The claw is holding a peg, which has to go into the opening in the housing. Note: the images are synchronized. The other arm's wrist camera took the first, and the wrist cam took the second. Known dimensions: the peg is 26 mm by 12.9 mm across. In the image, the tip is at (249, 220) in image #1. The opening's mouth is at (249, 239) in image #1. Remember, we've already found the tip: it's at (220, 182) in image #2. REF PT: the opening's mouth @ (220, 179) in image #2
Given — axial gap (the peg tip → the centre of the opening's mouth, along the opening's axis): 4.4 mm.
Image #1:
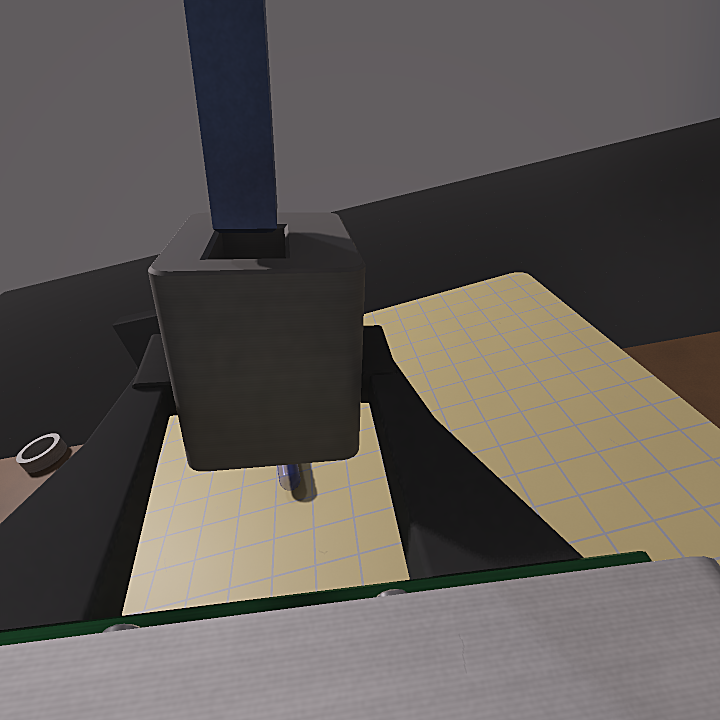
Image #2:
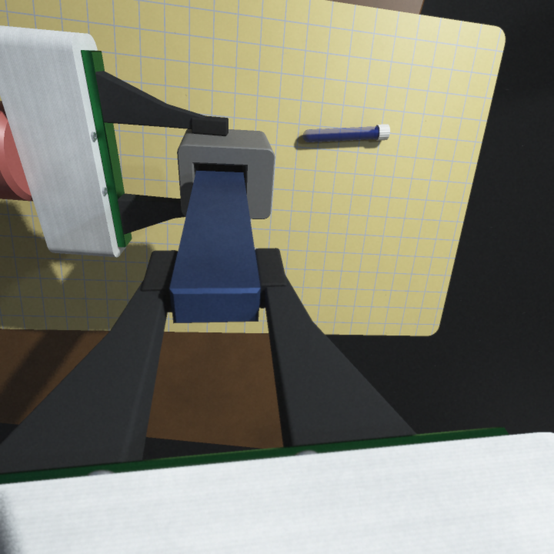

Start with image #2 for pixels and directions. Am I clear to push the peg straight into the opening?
Yes. It's lined up and straight, so guide it straight in.

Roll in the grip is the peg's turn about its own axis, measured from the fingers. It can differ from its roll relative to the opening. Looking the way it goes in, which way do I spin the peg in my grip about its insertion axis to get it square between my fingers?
Counterclockwise

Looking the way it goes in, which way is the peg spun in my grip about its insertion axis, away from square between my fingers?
Clockwise
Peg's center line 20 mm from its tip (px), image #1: (240, 123)
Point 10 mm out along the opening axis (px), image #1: (245, 195)
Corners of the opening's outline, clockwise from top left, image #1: (220, 225), (284, 224), (285, 257), (205, 258)
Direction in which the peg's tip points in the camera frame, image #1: [-0.03, 0.87, 0.49]
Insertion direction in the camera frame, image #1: [-0.03, 0.87, 0.49]
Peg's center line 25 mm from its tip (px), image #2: (219, 198)
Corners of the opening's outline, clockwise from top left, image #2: (193, 163), (246, 166), (245, 193), (194, 192)
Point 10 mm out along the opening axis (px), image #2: (220, 185)
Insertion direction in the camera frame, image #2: [-0.12, -0.55, 0.83]
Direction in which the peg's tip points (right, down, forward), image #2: [-0.12, -0.55, 0.83]
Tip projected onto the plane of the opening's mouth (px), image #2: (220, 179)
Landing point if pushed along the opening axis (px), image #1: (250, 239)
